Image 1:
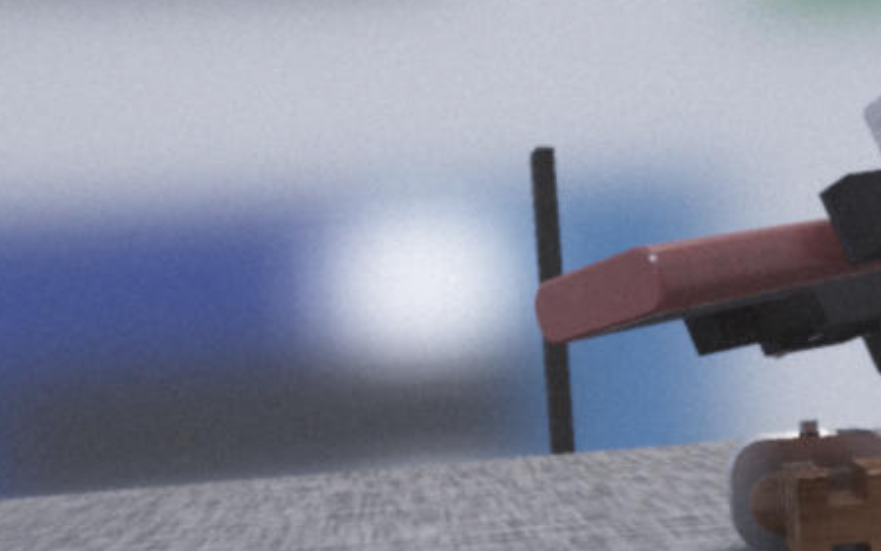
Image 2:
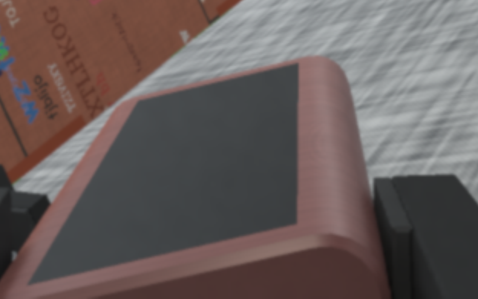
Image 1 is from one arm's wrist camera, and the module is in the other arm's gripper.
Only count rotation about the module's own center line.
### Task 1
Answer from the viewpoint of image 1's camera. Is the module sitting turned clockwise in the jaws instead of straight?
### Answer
yes
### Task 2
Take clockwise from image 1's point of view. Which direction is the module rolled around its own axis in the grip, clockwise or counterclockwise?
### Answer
clockwise
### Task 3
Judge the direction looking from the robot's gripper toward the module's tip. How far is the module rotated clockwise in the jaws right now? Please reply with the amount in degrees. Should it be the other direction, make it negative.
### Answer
-12
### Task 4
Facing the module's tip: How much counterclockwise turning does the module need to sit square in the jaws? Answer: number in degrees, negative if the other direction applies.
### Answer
12
